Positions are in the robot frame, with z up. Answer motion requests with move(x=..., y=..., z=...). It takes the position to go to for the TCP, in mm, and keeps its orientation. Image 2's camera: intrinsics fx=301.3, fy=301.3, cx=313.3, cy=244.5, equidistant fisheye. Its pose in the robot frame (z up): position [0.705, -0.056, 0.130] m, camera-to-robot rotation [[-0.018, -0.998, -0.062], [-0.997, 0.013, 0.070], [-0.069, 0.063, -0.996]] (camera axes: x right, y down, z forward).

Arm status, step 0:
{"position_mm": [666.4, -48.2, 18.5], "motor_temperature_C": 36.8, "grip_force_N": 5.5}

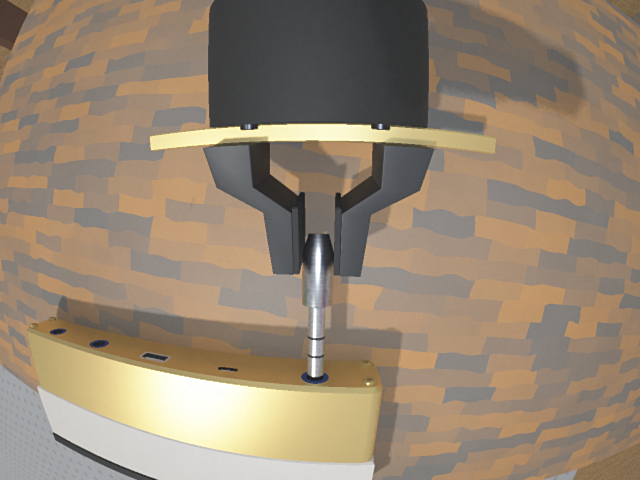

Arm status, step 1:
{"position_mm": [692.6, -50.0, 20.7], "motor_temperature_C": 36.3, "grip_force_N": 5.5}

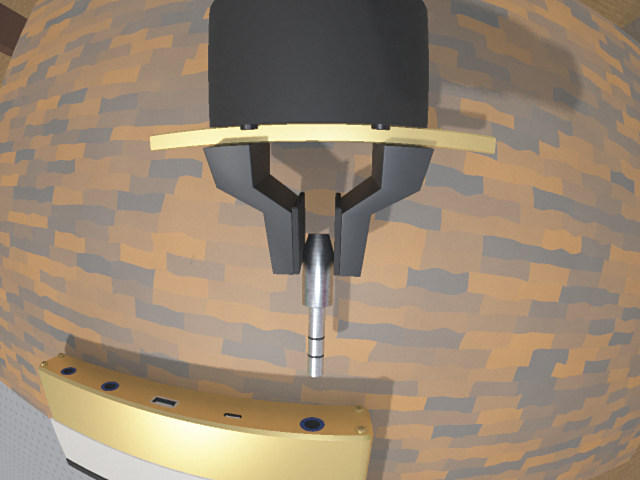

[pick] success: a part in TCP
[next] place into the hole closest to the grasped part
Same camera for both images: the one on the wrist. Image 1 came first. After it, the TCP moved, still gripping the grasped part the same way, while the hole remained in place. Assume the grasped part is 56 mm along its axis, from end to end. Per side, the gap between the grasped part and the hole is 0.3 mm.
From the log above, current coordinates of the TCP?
[692.6, -50.0, 20.7]
